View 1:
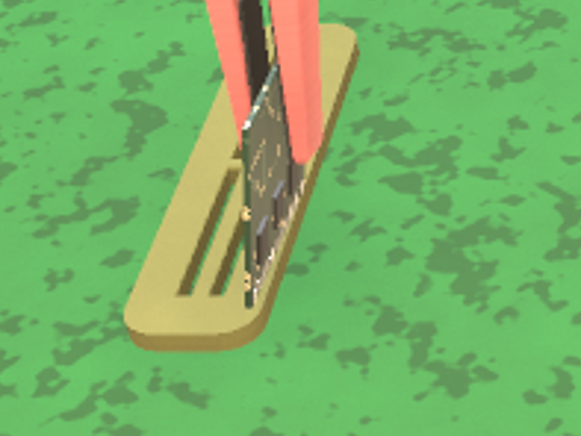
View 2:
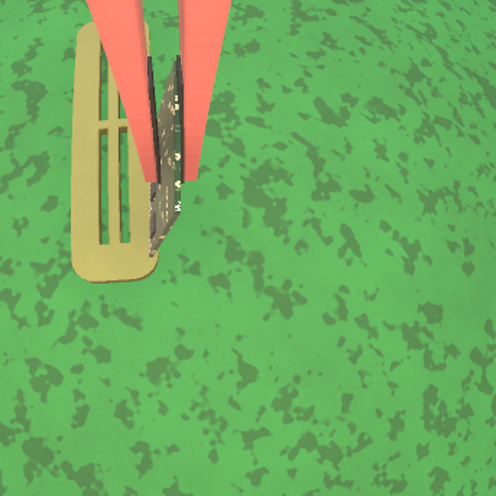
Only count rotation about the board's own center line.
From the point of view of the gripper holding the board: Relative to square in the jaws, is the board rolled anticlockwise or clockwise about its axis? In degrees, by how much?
3° clockwise
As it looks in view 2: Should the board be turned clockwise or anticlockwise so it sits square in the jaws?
Anticlockwise
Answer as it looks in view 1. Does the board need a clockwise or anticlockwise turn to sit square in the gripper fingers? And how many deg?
3° anticlockwise
